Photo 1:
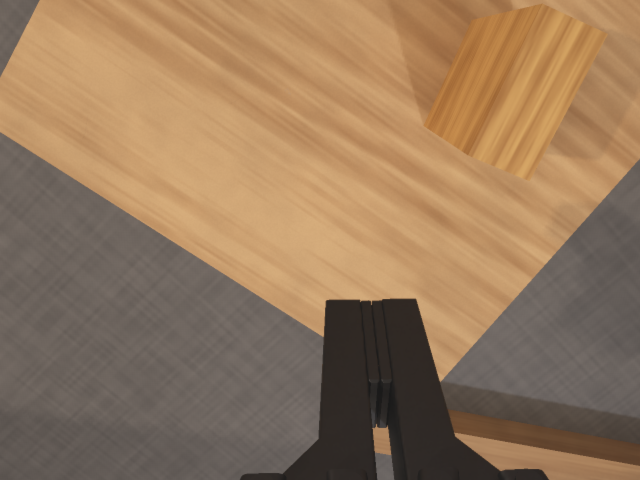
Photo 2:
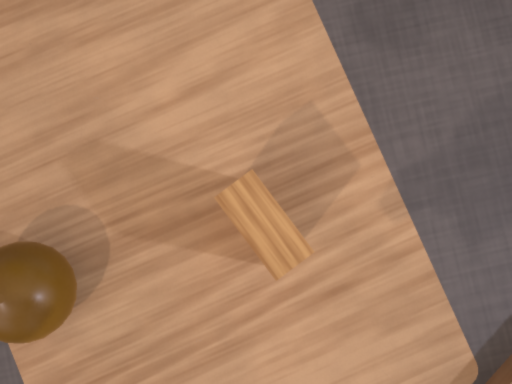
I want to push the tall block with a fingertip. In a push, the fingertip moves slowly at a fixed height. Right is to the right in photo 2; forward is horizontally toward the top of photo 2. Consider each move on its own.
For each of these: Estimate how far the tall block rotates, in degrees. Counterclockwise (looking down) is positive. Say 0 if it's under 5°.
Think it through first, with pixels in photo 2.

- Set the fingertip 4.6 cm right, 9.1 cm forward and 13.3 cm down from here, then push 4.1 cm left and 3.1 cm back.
Center of mass: [262, 224]
Path: [351, 204] to [287, 252]
Looking along the push, its line passes 2.4 cm left of the center of mass.
Pushing on the left turns it clockwise.
Answer: -35

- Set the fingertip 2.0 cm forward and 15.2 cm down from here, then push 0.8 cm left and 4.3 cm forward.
Center of mass: [262, 224]
Path: [279, 312] to [266, 247]
The line of the push goes through the center of mass.
That leaves almost no lever to turn it.
Answer: 0
